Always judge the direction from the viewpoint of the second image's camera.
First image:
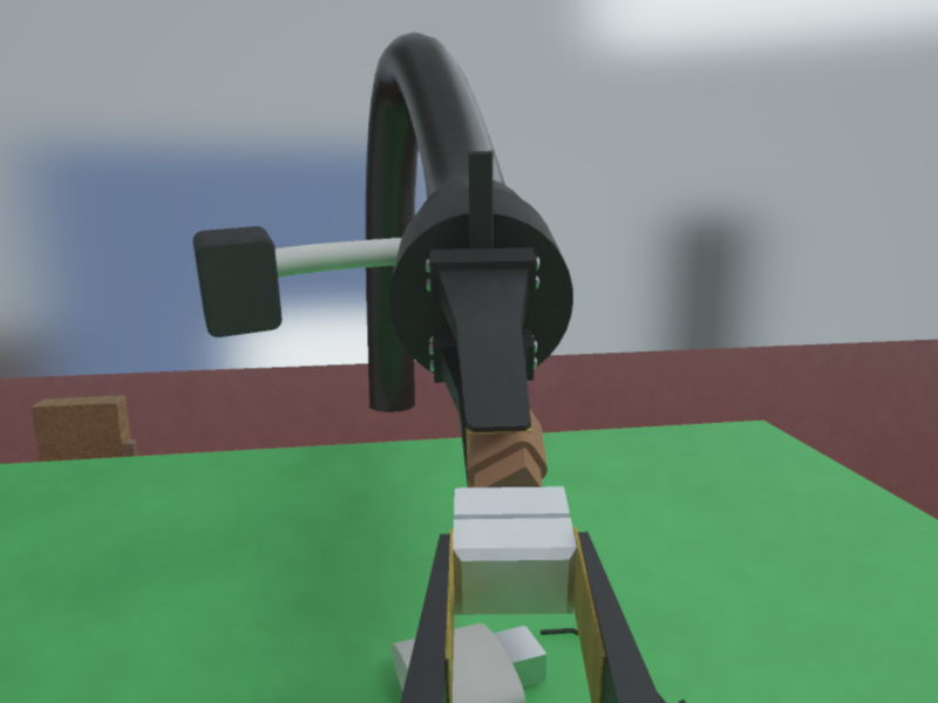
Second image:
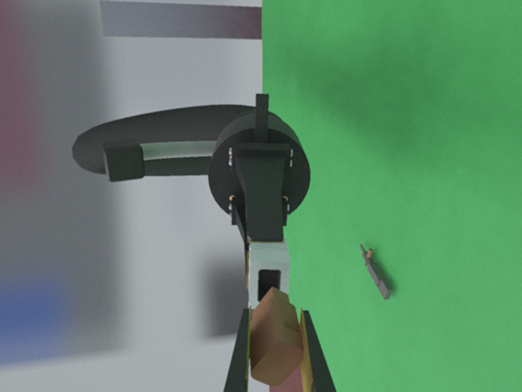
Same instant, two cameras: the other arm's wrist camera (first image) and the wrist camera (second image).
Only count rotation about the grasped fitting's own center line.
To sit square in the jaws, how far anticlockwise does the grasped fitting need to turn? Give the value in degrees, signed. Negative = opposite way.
+32
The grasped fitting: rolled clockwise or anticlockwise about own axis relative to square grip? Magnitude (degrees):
clockwise, 32 deg
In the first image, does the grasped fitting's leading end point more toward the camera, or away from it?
toward
